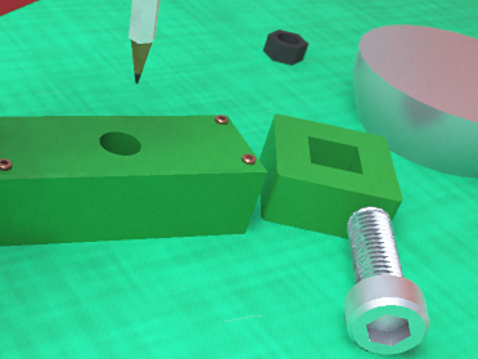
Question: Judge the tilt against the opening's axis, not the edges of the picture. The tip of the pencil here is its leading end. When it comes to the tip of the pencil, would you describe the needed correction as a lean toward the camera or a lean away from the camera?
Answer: Toward
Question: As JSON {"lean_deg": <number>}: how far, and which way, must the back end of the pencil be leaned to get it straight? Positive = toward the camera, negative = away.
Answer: {"lean_deg": -8}
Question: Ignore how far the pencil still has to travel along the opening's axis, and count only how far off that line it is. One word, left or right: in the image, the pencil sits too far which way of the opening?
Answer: right
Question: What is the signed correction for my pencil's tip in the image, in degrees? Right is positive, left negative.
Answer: -5°
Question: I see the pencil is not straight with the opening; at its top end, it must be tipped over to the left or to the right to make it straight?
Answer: It must be tipped to the right.
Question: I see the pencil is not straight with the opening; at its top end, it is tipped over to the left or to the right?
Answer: It is tipped to the left.
